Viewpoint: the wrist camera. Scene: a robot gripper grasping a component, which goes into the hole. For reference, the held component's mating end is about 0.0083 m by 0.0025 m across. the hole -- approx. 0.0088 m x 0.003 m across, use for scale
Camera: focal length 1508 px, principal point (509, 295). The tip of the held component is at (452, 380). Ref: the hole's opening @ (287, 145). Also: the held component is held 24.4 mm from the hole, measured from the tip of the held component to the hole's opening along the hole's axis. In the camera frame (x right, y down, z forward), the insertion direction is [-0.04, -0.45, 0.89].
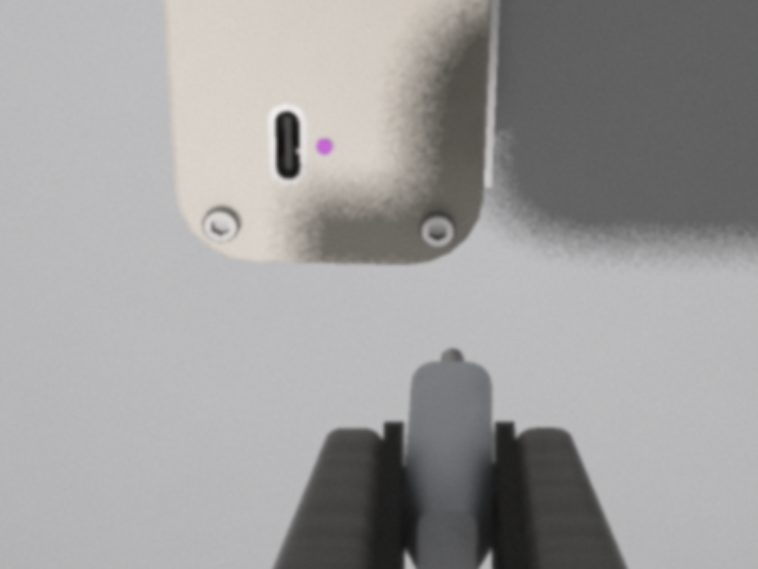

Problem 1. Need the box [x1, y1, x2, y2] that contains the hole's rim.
[274, 110, 300, 179]

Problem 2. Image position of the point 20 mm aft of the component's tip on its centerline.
(449, 482)

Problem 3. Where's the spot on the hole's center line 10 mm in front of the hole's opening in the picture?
(280, 177)

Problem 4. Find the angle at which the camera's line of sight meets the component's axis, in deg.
30.1

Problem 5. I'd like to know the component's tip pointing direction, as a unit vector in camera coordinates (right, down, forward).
[-0.02, -0.45, 0.89]

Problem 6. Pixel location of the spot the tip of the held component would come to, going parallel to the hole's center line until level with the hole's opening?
(450, 281)

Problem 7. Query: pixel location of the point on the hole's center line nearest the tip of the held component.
(267, 230)

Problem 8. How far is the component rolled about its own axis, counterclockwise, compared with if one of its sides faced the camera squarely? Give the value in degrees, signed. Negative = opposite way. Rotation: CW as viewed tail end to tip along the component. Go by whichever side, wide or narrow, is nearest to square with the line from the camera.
1.0

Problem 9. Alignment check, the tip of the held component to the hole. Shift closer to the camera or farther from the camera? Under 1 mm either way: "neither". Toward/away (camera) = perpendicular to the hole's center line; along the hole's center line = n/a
closer

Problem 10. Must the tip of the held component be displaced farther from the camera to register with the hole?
no

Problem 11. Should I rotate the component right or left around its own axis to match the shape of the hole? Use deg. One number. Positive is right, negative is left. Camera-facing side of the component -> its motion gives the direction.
1.1

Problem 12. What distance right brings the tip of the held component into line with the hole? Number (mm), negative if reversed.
-21.0

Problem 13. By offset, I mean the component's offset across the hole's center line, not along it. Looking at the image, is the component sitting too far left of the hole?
No
